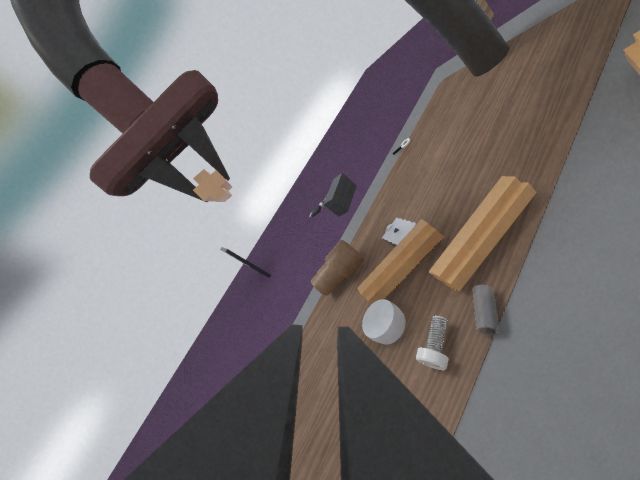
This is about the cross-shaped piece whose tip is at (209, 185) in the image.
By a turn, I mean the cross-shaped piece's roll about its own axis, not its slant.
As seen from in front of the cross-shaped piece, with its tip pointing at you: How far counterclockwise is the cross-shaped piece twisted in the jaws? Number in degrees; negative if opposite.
-5

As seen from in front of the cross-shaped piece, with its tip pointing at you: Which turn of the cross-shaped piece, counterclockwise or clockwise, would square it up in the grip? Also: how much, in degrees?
Counterclockwise, 5°

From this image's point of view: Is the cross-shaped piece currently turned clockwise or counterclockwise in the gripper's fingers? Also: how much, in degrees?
Clockwise, 5°
